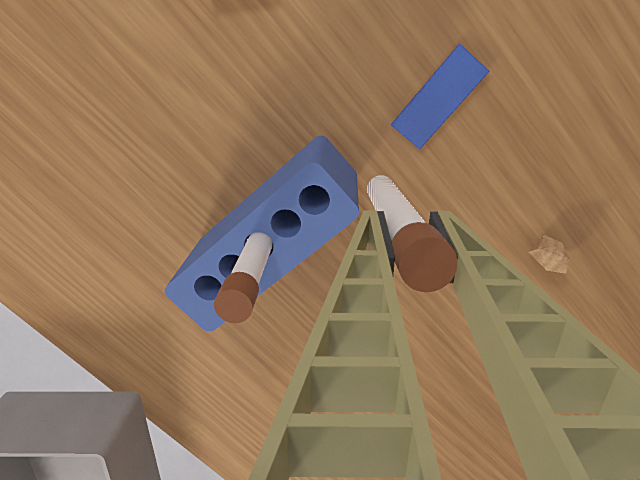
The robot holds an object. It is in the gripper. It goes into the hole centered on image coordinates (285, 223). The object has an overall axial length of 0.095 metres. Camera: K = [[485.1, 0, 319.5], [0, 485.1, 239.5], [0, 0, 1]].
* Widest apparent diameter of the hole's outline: 31 px
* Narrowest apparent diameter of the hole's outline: 28 px

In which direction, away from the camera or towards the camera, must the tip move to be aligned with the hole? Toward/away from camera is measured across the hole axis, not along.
Away

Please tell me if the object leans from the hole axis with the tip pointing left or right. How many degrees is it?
3 degrees left

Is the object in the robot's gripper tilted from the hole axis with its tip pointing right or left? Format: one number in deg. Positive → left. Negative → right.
+3

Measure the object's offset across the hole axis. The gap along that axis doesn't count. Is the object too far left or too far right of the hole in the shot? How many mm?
Right, 39 mm

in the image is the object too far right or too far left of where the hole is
too far right
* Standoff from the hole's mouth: 1 mm
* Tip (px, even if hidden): [380, 188]
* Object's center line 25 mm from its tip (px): [388, 201]
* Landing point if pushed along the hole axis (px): [380, 187]
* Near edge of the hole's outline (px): [286, 209]
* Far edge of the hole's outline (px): [285, 237]
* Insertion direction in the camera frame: [0.06, -0.39, 0.92]
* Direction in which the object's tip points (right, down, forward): [0.00, -0.29, 0.96]

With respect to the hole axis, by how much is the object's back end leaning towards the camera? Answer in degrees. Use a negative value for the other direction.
+7

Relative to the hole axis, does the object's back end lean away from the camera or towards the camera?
Towards
